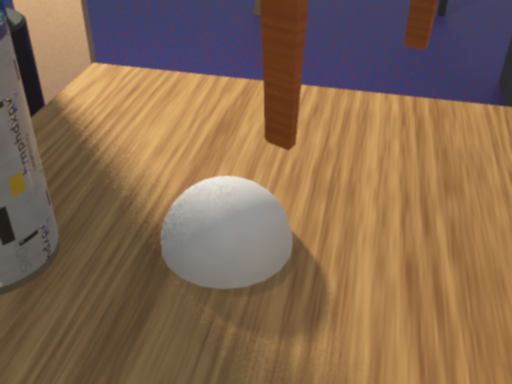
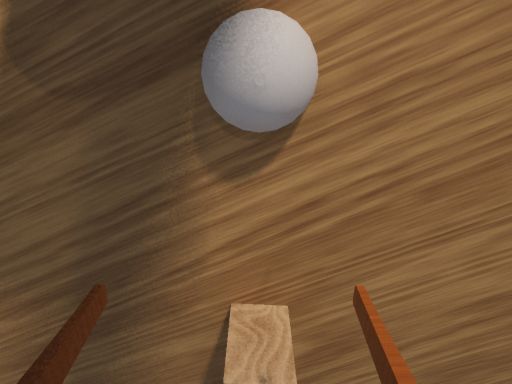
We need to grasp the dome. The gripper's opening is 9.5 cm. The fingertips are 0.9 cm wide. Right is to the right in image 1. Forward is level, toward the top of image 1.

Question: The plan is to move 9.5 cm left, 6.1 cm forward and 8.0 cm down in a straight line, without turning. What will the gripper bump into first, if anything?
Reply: Nothing
